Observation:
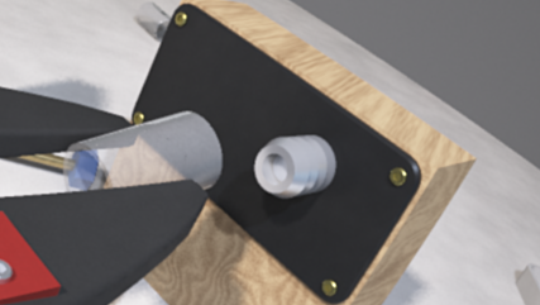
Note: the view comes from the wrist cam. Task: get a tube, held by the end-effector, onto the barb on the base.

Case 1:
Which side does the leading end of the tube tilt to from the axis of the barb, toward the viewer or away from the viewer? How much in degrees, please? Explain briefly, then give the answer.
Leading end at (194, 150)
30 mm back along its center line: (89, 186)
If it were straight, that would be at (95, 158)
The difference has a component of 12.5 px away from the viewer
At about 3.09 px/mm, that's 12.5 / 3.09 = 4.0 mm
Its rear end leans asin(4.0 / 30) = 8° that way, so its leading end points toward the viewer
Answer: toward, 8°
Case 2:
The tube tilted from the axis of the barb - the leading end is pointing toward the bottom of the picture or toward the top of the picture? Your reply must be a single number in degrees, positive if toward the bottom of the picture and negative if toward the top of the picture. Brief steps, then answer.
Leading end at (194, 150)
30 mm back along its center line: (89, 186)
If it were straight, that would be at (95, 158)
The difference has a component of 27.0 px toward the bottom of the picture
At about 4.89 px/mm, that's 27.0 / 4.89 = 5.5 mm
Its rear end leans asin(5.5 / 30) = 11° that way, so its leading end points toward the top of the picture
Answer: -11
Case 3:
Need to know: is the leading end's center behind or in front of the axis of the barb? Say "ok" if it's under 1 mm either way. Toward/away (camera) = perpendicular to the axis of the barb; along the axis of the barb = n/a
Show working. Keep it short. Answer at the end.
Leading end at (194, 150), barb at (274, 169)
Gap along the axis ≈ 20.9 mm
Pushed straight on, it lands at (248, 145)
Its miss has a component of 23.6 px away from the viewer
Scale that way ≈ 3.17 px/mm
Offset = 23.6 / 3.17 = 7.4 mm
Answer: behind
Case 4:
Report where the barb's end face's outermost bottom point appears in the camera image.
(277, 193)
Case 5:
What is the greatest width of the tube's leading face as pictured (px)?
80 px
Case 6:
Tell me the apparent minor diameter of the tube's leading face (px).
51 px
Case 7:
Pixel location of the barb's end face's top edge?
(271, 144)
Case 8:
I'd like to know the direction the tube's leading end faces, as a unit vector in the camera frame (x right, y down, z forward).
[0.72, -0.23, 0.66]
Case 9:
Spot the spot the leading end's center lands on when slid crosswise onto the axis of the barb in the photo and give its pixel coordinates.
(221, 176)
